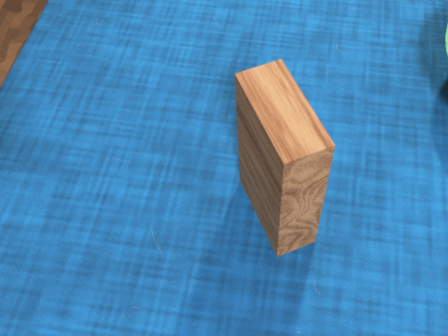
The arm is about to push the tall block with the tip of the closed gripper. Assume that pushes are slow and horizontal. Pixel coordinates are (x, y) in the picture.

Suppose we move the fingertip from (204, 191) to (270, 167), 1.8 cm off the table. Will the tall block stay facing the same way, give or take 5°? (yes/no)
no
